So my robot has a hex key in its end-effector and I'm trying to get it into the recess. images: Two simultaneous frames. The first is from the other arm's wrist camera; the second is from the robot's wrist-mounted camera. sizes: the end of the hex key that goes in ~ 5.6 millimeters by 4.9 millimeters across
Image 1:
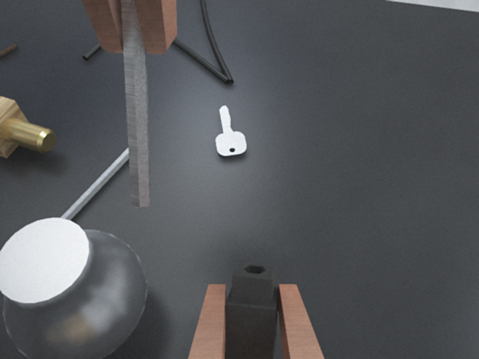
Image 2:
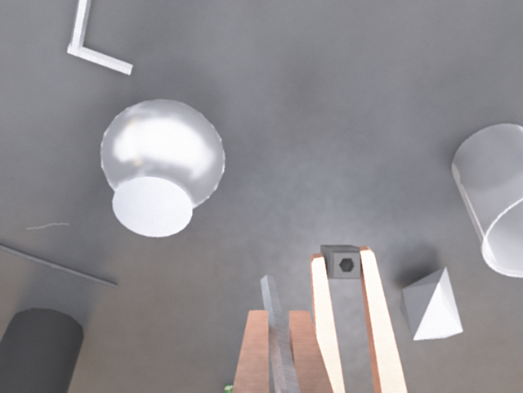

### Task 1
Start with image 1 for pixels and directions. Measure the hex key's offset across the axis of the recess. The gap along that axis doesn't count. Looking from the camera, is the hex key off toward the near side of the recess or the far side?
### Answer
Far side
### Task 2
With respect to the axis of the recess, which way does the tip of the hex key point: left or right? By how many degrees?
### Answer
0 deg
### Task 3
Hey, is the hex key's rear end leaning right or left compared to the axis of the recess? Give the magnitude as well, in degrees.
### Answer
0 deg
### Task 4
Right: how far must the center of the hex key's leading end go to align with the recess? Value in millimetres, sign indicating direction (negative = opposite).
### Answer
31
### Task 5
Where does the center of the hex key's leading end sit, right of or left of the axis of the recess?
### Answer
Left
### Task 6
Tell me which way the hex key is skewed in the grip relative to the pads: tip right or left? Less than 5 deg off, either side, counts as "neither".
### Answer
neither
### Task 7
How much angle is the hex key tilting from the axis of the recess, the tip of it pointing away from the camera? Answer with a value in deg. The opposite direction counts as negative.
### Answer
11
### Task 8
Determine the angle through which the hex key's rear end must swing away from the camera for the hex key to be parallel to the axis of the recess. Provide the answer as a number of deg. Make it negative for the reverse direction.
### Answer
11
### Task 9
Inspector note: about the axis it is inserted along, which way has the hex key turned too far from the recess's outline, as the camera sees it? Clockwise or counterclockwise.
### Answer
clockwise
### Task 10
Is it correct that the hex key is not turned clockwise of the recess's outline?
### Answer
No
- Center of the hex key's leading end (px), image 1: [141, 204]
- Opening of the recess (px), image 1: [254, 268]
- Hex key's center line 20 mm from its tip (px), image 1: [138, 133]
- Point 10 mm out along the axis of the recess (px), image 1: [256, 235]
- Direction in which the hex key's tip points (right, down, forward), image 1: [-0.06, 0.91, 0.40]
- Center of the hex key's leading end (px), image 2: [268, 281]
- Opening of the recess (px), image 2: [346, 265]
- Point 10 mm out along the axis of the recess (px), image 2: [351, 267]
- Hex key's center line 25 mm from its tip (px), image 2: [272, 307]
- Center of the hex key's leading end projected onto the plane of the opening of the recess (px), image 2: [267, 276]
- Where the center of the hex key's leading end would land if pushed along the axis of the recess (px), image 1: [142, 264]
